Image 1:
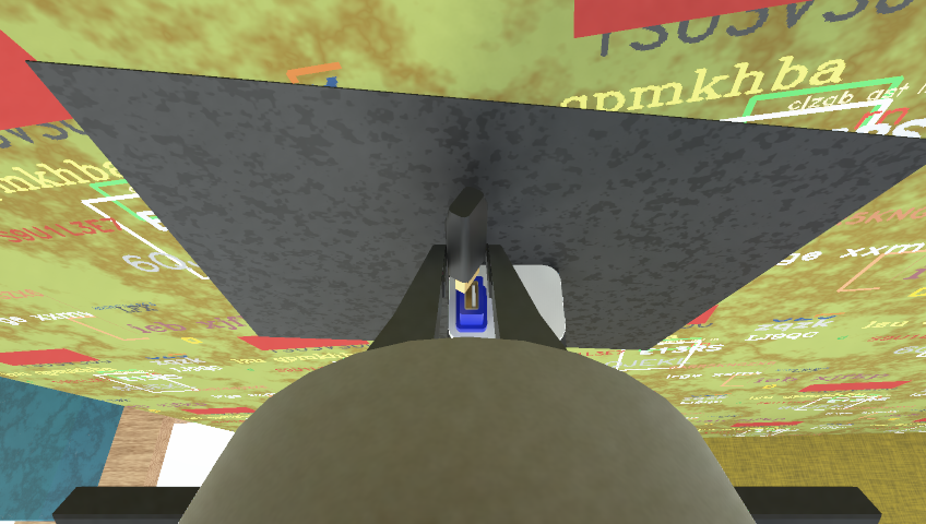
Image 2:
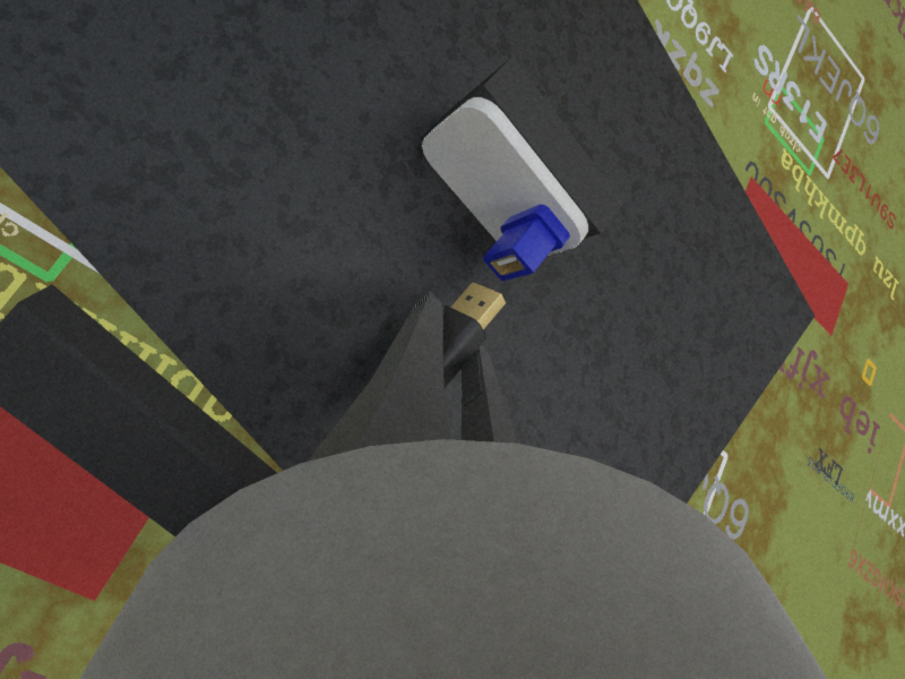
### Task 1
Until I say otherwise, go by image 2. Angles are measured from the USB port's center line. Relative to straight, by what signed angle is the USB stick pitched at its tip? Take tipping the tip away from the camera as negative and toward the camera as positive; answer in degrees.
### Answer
+5°
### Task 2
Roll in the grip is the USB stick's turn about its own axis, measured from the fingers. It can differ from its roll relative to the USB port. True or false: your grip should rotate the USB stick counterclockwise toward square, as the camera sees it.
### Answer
True
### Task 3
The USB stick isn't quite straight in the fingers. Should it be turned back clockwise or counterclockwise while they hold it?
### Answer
It should be turned back counterclockwise, 31 degrees.
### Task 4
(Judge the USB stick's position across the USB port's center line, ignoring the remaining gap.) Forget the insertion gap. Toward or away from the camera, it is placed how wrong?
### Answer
Too far away from the camera
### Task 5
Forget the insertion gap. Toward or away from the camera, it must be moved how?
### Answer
Toward the camera
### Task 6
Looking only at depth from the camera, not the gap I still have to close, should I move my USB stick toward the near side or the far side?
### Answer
Toward the near side.
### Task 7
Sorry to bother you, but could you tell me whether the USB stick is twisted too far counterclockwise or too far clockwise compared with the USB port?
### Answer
Clockwise
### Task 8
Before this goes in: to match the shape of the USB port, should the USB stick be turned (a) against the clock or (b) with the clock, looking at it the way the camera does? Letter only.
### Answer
a
